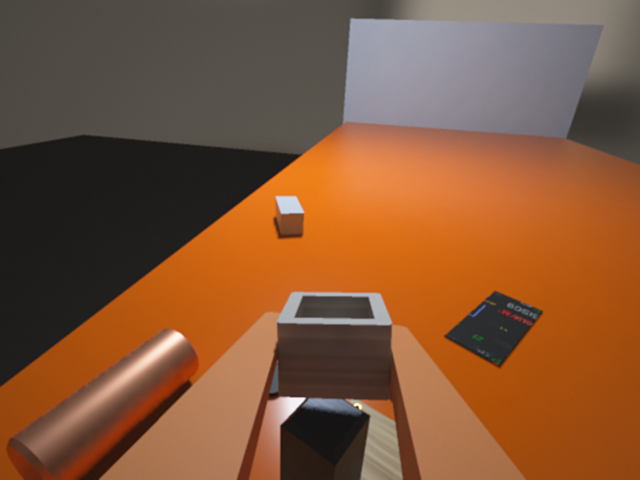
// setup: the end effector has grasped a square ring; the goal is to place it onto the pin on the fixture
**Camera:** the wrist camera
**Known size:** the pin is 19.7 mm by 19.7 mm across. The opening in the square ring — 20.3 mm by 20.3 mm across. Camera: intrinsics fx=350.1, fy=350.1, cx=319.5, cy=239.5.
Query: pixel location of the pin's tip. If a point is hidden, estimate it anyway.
(326, 415)
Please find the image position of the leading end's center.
(334, 371)
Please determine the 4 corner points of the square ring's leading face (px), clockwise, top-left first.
(292, 349), (378, 351), (391, 401), (277, 398)
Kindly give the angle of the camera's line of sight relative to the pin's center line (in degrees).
38
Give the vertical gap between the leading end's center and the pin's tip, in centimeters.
1.60
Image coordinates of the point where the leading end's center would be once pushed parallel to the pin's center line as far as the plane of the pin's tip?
(331, 410)
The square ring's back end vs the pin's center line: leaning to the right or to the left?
Left
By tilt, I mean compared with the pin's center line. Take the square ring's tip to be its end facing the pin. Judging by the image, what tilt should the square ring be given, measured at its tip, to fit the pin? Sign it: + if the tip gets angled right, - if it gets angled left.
-5°
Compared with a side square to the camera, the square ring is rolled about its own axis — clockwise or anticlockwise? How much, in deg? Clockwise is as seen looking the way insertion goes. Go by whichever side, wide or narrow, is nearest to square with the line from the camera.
1° clockwise
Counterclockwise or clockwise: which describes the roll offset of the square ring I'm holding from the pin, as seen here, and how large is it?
Counterclockwise, 32°.
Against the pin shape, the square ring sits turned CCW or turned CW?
CCW
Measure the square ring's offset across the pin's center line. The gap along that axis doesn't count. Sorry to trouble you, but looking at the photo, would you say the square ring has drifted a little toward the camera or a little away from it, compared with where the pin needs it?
away
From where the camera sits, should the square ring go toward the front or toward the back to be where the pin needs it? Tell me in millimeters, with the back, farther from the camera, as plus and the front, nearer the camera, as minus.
-1.9 mm
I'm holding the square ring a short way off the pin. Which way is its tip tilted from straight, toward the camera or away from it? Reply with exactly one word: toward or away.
toward
